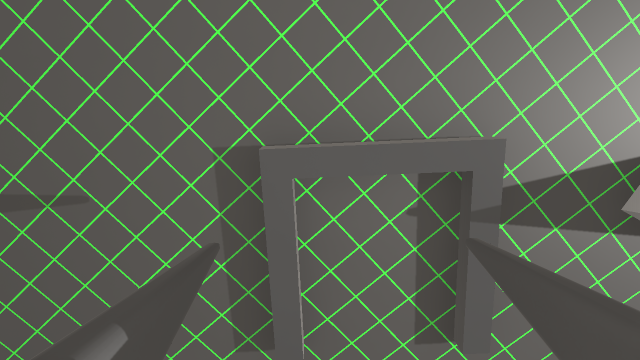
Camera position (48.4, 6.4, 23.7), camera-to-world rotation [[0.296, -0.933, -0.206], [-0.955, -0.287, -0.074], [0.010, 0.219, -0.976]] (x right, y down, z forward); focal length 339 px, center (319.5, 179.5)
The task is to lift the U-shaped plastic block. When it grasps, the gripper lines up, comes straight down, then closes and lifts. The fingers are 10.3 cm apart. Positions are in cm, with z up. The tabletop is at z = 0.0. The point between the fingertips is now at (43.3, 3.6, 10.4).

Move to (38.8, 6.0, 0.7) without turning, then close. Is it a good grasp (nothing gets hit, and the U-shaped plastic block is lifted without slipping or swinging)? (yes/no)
yes

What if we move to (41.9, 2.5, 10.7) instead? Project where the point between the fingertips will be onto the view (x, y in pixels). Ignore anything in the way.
(360, 283)

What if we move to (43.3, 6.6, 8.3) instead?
(279, 209)

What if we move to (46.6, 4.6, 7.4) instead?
(341, 152)

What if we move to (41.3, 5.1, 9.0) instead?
(298, 262)

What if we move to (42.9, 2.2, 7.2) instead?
(363, 234)

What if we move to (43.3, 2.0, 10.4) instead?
(378, 254)

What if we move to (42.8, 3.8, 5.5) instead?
(330, 215)

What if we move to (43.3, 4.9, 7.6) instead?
(314, 214)
